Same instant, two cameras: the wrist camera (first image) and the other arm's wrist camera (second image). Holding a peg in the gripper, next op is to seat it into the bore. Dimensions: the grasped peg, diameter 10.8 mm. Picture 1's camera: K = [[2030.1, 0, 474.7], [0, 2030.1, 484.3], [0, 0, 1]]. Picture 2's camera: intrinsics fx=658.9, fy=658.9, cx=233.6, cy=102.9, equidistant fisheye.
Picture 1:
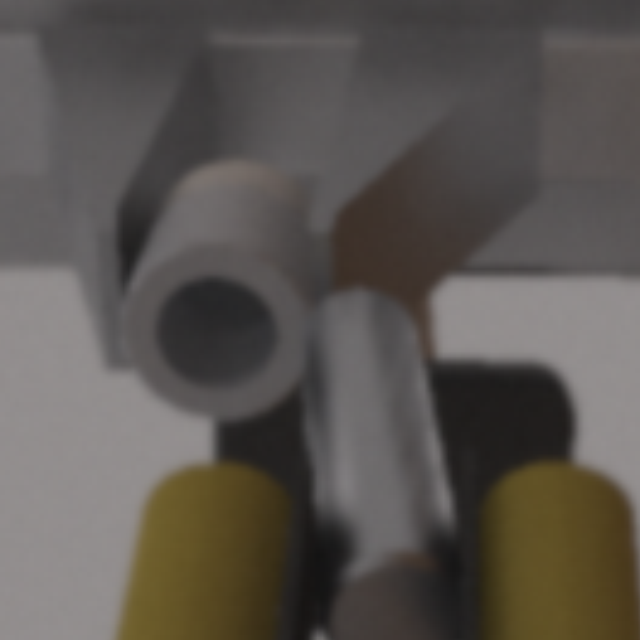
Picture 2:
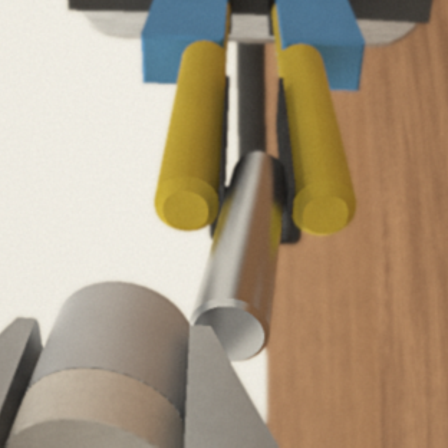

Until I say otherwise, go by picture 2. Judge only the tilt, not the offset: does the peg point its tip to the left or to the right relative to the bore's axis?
Left
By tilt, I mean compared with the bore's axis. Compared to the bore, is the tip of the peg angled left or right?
Left.
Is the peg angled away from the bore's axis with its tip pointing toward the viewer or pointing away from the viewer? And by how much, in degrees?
1° away
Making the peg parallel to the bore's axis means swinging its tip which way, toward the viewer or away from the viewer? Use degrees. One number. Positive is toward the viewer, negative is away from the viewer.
1
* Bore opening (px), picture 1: [216, 334]
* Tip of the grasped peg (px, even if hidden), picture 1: [358, 340]
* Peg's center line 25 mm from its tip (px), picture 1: [374, 461]
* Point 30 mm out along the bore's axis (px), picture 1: [174, 480]
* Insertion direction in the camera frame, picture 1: [0.00, -0.46, 0.89]
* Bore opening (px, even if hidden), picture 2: [124, 336]
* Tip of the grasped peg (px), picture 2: [228, 334]
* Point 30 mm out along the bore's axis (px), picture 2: [151, 225]
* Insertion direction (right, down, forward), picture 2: [-0.01, 0.31, -0.95]
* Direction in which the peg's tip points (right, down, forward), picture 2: [-0.11, 0.31, -0.94]
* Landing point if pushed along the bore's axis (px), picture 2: [228, 342]
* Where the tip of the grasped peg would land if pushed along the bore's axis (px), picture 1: [359, 333]
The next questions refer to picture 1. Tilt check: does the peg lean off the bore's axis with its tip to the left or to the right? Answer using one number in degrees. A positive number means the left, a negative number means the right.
6
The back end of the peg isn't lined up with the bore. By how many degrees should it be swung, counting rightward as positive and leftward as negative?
-6°
